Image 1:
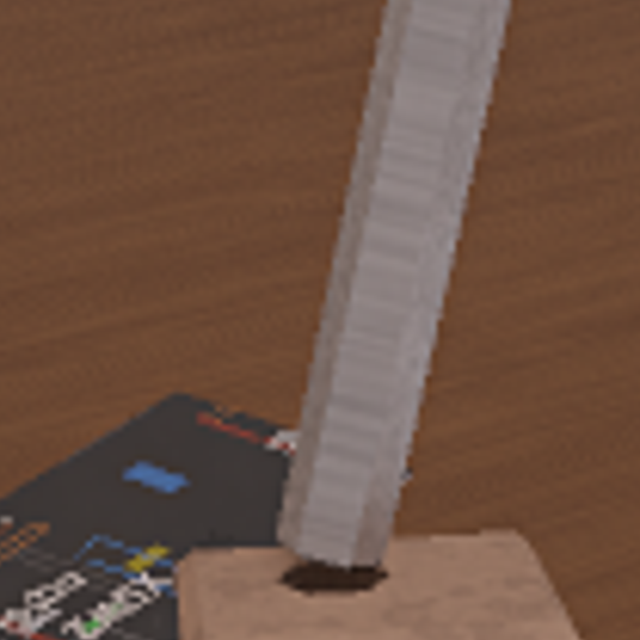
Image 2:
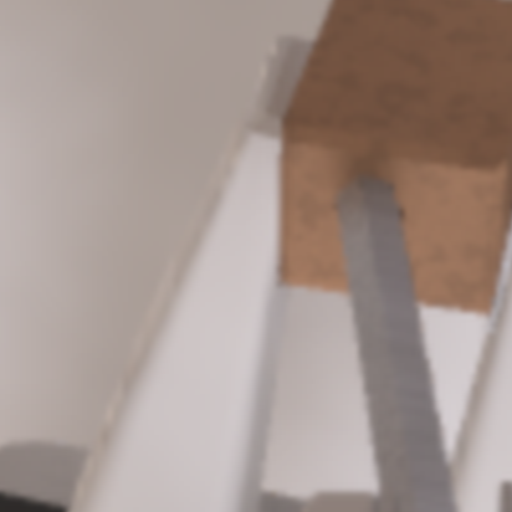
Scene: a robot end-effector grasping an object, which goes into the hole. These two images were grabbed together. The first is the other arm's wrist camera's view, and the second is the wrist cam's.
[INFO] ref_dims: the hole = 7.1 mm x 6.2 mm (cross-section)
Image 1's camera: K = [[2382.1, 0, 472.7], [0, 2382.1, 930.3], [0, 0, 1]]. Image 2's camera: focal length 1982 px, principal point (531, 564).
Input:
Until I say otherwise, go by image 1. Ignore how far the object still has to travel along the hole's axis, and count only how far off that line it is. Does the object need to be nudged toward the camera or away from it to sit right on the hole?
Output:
Toward it
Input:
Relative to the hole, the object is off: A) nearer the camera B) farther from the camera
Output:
B
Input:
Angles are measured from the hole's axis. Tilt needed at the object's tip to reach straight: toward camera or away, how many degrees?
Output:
Away, 4°
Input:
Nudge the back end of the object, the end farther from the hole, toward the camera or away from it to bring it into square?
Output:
Toward the camera
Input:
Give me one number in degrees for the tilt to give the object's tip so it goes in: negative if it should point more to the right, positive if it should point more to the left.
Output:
-15°
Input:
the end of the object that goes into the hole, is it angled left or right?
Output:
left
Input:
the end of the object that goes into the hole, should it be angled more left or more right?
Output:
right
